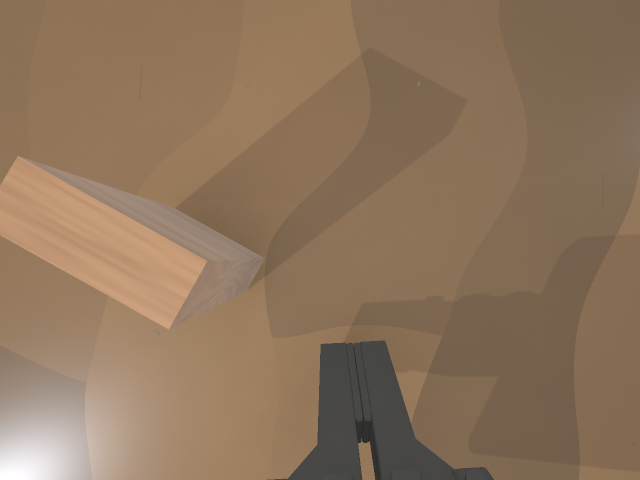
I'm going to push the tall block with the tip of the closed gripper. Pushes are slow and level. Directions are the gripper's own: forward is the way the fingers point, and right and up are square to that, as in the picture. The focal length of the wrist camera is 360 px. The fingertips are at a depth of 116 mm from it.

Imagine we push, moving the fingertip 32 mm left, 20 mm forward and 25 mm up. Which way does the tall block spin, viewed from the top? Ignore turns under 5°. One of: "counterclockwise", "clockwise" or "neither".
counterclockwise

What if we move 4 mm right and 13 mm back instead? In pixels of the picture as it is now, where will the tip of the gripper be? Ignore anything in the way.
(372, 392)
